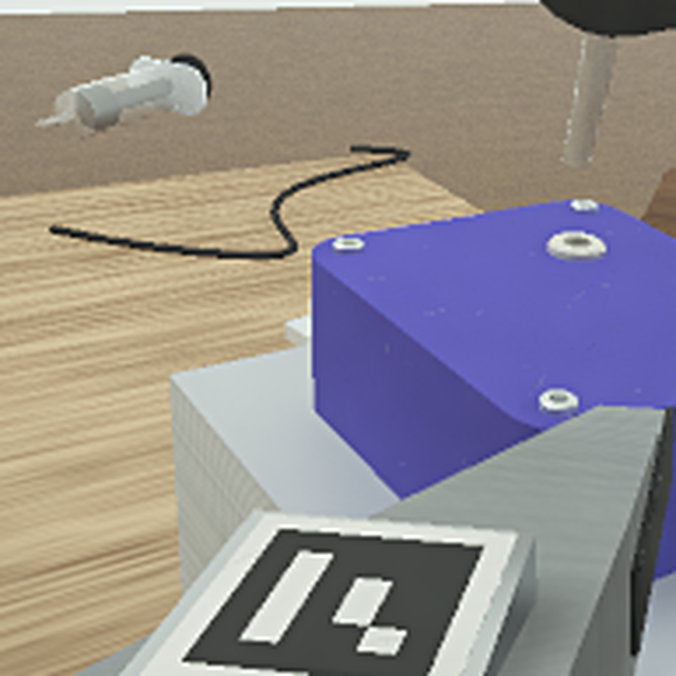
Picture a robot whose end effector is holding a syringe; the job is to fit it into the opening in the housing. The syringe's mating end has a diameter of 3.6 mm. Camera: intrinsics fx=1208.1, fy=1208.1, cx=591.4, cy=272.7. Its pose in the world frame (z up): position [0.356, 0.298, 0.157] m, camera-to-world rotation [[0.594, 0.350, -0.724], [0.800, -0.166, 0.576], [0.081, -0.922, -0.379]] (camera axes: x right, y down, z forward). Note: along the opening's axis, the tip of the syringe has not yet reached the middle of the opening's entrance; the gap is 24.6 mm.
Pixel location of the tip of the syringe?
(576, 162)
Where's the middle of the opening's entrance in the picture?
(577, 241)
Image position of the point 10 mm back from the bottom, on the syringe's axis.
(595, 69)
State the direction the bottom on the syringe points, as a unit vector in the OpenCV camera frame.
[-0.19, 0.88, 0.44]
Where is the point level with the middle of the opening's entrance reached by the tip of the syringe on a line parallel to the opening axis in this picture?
(559, 374)
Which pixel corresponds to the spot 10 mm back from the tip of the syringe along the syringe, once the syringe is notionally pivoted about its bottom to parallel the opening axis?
(584, 66)
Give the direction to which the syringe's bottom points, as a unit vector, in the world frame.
[-0.12, -0.05, -0.99]
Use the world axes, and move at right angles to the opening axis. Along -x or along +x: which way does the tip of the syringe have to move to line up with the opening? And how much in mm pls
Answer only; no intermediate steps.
32 mm -x
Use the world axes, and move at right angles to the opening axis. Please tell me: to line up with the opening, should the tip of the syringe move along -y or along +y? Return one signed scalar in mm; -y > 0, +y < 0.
-26
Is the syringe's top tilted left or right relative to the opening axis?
right
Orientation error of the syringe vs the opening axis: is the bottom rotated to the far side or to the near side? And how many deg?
Hard to tell from this view: probably between 20° to the near side and 8° to the far side. I'd look again from closer, or from another side.
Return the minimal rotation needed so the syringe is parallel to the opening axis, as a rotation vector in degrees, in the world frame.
[3, -7, 0]
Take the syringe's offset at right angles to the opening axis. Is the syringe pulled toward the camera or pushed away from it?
pulled
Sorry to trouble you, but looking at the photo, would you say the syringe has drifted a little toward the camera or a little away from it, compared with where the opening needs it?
toward
